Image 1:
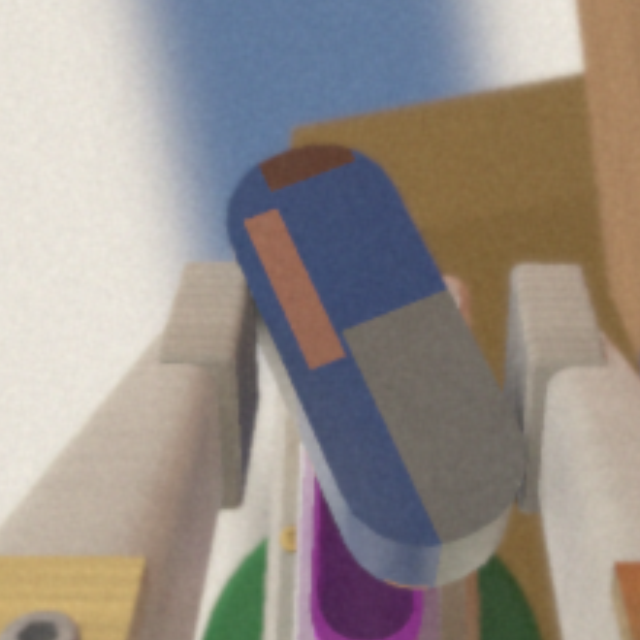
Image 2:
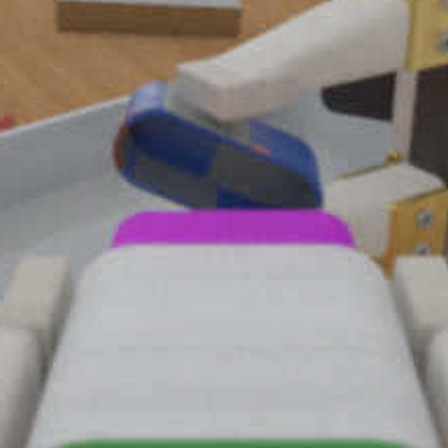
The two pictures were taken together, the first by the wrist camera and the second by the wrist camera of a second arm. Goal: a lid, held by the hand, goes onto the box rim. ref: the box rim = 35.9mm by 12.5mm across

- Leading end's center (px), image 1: (369, 394)
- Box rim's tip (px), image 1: (368, 500)
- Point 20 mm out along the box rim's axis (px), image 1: (366, 442)
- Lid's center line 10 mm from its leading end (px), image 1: (369, 353)
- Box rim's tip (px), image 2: (233, 248)
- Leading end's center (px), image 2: (219, 178)
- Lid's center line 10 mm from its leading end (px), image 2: (220, 157)
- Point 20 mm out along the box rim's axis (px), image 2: (233, 193)
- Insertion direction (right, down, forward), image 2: [0.00, 0.50, -0.87]
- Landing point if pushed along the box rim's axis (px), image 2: (217, 250)
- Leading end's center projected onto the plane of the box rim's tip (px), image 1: (370, 480)

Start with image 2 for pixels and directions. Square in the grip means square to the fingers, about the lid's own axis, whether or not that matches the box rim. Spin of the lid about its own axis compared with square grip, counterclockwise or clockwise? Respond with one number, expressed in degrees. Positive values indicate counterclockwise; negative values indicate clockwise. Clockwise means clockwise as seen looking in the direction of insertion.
24

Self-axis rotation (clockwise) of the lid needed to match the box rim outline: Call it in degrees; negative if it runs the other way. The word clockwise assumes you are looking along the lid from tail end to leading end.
24

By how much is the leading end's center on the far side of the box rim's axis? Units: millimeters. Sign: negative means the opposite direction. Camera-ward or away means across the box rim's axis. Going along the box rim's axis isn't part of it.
0.3

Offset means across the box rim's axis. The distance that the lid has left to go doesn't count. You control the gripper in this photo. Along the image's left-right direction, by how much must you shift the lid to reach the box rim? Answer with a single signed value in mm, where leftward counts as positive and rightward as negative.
-2.4 mm
